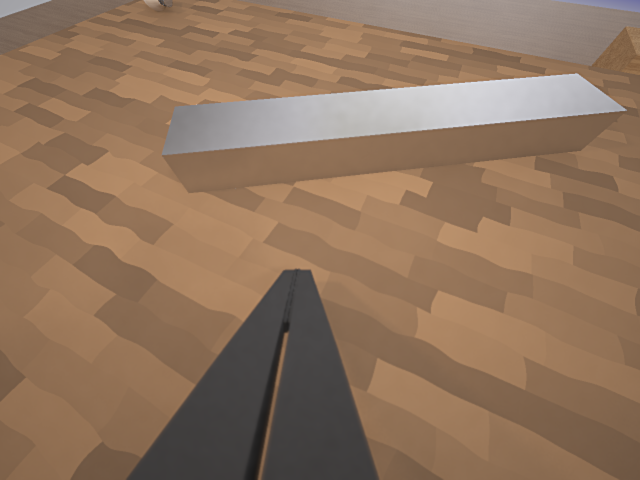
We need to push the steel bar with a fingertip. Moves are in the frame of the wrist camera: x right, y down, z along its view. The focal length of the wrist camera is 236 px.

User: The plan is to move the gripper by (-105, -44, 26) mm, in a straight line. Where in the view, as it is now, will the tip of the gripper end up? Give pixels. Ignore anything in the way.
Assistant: (118, 188)

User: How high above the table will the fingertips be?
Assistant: 13 mm

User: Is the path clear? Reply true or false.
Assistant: true

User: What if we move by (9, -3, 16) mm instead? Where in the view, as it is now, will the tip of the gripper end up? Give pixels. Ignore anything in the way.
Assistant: (318, 263)
